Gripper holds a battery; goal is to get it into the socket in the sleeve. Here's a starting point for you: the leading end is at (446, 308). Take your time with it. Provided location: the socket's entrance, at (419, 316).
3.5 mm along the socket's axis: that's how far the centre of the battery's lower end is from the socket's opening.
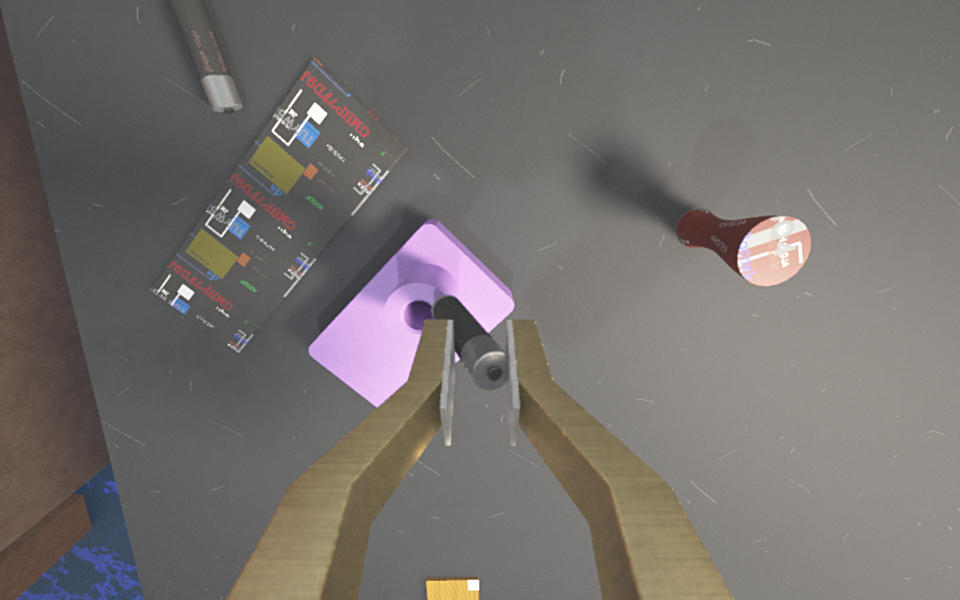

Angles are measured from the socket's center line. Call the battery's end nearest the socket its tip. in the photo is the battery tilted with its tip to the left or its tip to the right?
left
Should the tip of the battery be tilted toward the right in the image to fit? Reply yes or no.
yes
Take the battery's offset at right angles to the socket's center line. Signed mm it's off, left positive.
-8 mm
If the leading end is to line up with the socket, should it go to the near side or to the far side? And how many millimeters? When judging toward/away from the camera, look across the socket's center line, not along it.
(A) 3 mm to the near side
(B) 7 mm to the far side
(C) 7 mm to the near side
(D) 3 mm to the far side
B
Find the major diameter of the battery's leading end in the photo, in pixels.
30
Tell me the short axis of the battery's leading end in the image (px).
27
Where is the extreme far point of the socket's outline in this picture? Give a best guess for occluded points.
(414, 331)
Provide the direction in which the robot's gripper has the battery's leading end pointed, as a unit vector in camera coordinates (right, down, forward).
[-0.33, -0.32, 0.89]
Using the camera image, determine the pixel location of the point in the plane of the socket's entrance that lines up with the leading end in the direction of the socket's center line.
(447, 305)
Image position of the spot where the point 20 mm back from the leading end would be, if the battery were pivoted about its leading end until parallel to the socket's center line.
(440, 333)
